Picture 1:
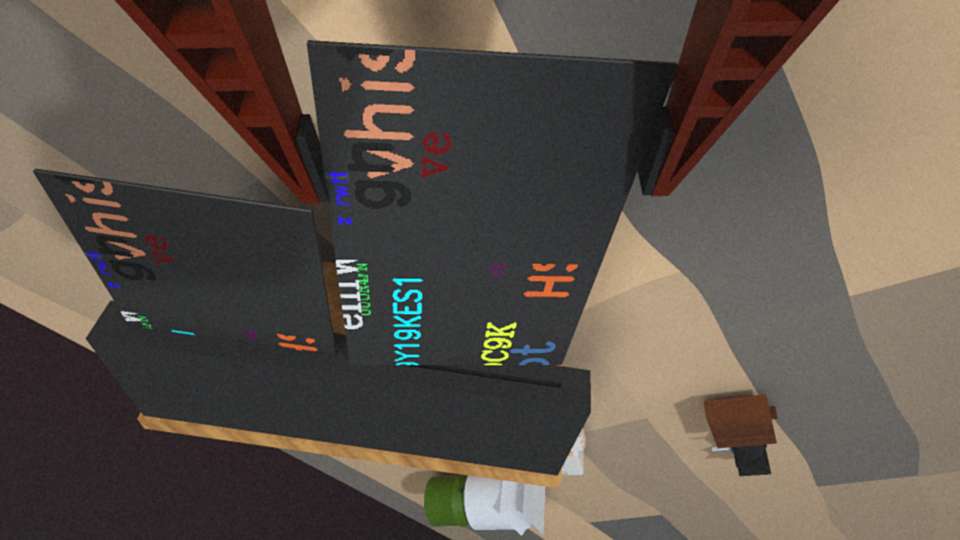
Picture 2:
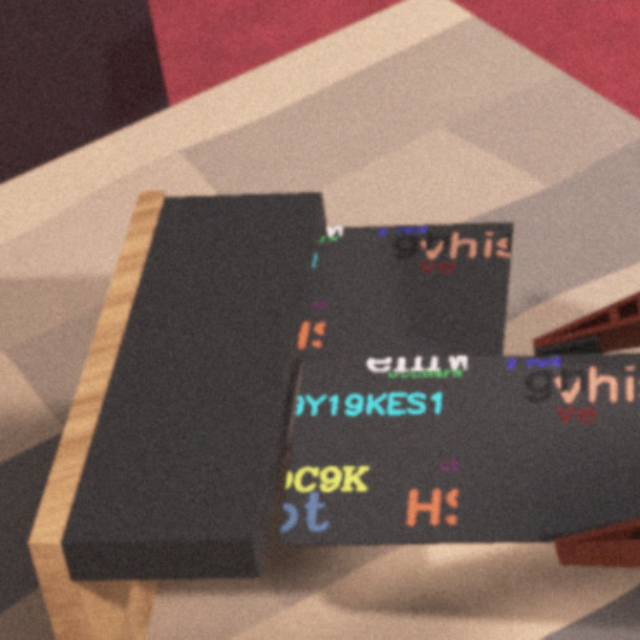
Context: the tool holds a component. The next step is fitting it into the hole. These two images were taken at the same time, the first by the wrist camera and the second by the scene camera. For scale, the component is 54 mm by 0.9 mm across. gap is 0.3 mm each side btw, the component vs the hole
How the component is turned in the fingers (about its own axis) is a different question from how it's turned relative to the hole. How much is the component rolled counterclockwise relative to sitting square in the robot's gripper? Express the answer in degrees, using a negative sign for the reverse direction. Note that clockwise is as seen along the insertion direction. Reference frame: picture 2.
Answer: 3
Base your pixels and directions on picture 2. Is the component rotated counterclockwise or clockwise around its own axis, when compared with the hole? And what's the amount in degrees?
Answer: Counterclockwise, 10°
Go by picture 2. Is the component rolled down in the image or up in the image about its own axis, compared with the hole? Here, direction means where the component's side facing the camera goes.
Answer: Down
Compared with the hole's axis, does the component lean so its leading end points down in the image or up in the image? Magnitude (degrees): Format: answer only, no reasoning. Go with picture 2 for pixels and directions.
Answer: 0°
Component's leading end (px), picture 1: (458, 363)
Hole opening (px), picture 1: (457, 370)
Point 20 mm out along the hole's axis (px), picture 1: (462, 326)
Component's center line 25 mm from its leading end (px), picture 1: (465, 305)
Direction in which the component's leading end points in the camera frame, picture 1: [-0.10, 0.64, 0.76]
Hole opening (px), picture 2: (277, 450)
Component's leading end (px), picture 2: (291, 450)
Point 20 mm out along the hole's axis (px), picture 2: (361, 448)
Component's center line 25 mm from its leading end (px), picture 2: (396, 448)
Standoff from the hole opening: 3.3 mm
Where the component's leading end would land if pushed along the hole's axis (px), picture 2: (277, 450)
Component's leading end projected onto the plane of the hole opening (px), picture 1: (457, 370)
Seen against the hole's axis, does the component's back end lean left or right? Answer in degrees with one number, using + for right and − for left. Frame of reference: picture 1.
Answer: 0
